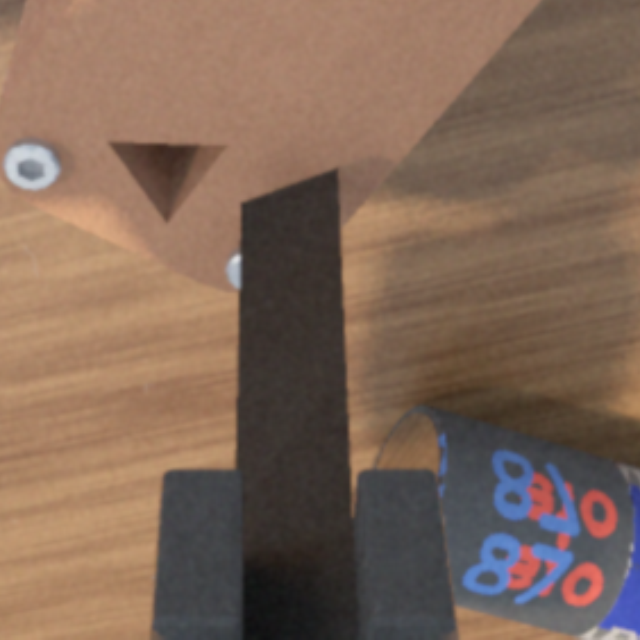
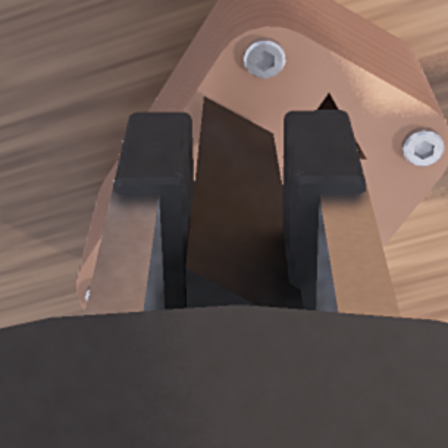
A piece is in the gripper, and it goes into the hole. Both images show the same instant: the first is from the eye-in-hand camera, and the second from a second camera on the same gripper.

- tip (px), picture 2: [227, 133]
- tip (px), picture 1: [304, 203]
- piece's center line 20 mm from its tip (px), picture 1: [307, 365]

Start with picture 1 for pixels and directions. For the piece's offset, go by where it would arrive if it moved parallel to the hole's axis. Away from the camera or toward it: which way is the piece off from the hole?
away

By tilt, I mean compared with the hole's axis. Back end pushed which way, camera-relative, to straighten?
Toward the camera.

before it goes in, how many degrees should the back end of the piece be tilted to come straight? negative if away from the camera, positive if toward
+11°
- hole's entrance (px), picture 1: [167, 171]
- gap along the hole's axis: 2.8 mm
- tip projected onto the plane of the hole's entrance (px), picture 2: [227, 125]
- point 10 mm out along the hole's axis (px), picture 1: [161, 232]

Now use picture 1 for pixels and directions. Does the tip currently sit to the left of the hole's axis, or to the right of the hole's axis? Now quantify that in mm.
14.4 mm right

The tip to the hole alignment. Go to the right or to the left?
left
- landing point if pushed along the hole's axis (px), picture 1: [303, 186]
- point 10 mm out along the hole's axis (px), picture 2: [332, 169]

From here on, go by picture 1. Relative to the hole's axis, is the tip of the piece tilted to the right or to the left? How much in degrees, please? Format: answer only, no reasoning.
0 degrees
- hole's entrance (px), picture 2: [325, 136]
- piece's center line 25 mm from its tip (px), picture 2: [227, 188]

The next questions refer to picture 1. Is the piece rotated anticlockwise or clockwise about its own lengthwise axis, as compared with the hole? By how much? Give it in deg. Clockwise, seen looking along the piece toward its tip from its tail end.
32 degrees anticlockwise

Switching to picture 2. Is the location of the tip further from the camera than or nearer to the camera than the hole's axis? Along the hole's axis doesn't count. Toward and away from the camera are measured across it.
nearer

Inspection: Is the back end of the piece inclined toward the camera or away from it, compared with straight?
The back end is inclined 11° toward the camera.

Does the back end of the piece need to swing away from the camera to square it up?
Yes
